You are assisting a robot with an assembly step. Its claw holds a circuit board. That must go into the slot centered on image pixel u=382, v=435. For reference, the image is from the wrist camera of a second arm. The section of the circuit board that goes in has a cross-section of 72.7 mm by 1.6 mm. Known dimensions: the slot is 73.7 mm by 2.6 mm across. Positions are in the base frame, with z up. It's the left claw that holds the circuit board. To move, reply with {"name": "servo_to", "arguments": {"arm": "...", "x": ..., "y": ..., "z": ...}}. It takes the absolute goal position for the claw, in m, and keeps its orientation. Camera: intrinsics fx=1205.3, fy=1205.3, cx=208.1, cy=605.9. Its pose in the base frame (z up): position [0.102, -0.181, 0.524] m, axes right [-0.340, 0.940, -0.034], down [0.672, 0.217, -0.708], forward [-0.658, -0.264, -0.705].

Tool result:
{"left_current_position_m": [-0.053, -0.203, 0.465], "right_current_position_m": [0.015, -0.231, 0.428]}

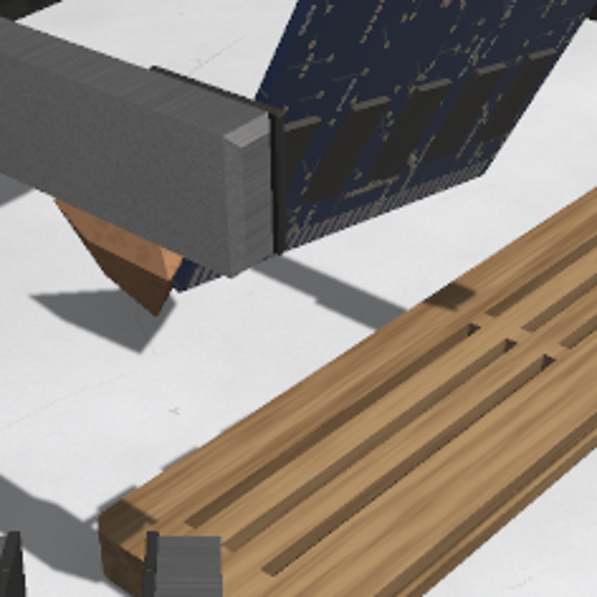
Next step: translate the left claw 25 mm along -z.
{"name": "servo_to", "arguments": {"arm": "left", "x": -0.053, "y": -0.203, "z": 0.440}}

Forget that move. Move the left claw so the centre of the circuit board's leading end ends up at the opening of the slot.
{"name": "servo_to", "arguments": {"arm": "left", "x": -0.050, "y": -0.195, "z": 0.431}}
